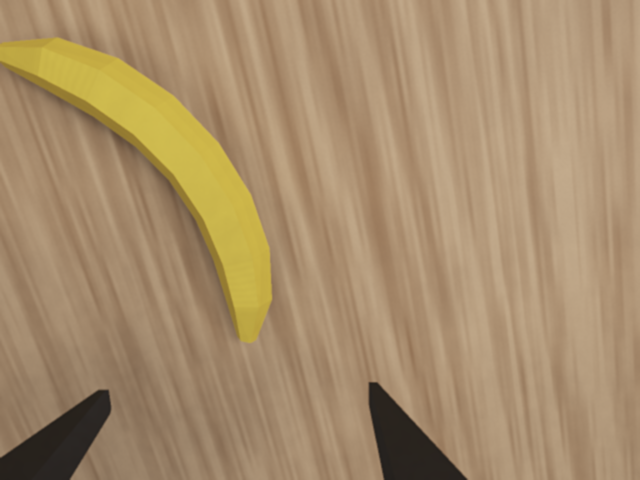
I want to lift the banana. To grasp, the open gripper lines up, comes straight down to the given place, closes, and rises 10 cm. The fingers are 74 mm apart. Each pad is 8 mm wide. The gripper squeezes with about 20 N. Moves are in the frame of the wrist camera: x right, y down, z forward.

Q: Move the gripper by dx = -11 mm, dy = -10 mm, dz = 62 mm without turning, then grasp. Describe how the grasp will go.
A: The fingers miss it, and close on air.

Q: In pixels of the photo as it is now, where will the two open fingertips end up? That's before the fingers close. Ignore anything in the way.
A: (151, 324) and (326, 320)

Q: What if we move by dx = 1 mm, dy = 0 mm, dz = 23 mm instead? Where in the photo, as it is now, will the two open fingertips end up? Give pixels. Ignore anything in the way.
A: (144, 375) and (364, 369)

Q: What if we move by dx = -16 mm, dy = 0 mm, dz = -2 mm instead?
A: (50, 401) and (313, 393)
